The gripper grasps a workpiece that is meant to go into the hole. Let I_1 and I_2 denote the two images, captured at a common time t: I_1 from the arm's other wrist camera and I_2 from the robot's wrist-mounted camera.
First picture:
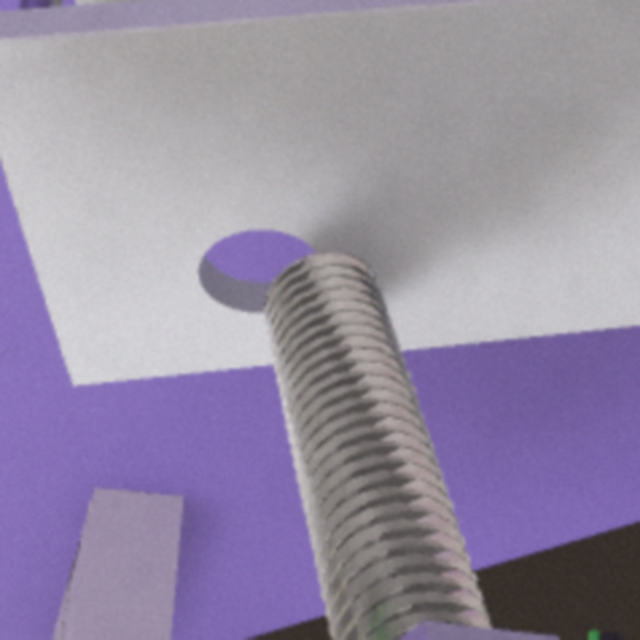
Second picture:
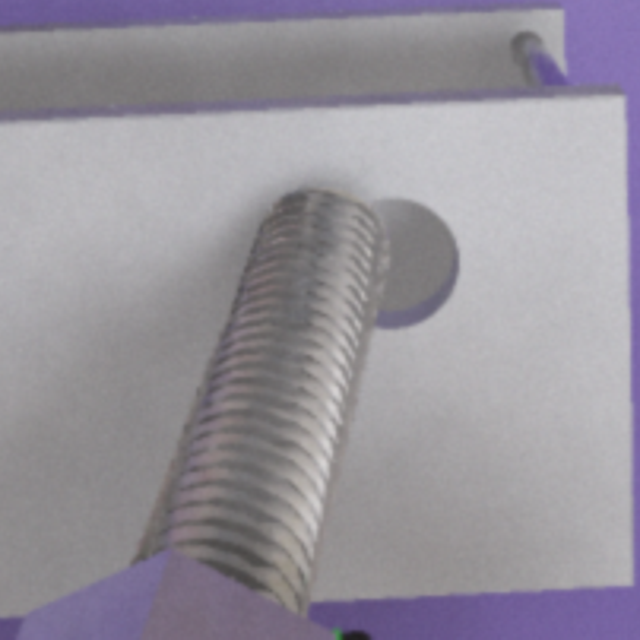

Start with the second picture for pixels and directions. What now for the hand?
Tilt the workpiece's rear end 11° right and 11° to the near side, pivoting on its leading end. Move the workpiece 0.74 cm right and 0.44 cm to the far side. Then push it straight in.
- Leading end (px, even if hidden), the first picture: (321, 297)
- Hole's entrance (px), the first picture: (260, 272)
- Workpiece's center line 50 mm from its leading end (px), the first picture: (394, 570)
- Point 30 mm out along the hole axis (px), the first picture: (250, 460)
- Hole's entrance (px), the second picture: (391, 263)
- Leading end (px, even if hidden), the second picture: (325, 240)
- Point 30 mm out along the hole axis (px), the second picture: (407, 366)
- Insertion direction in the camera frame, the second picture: [-0.03, -0.13, 0.99]
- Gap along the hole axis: 0.21 cm
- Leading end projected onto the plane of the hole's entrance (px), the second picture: (325, 235)
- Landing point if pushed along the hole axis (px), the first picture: (321, 286)
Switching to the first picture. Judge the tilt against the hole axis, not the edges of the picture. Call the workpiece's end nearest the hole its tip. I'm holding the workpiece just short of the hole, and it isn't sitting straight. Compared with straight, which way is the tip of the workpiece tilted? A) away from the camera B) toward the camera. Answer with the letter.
A
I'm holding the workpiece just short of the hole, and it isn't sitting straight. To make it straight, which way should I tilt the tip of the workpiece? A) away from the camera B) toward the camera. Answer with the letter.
B
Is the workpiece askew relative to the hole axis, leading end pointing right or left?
Left
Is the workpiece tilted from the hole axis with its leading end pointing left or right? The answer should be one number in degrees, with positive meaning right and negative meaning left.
-9
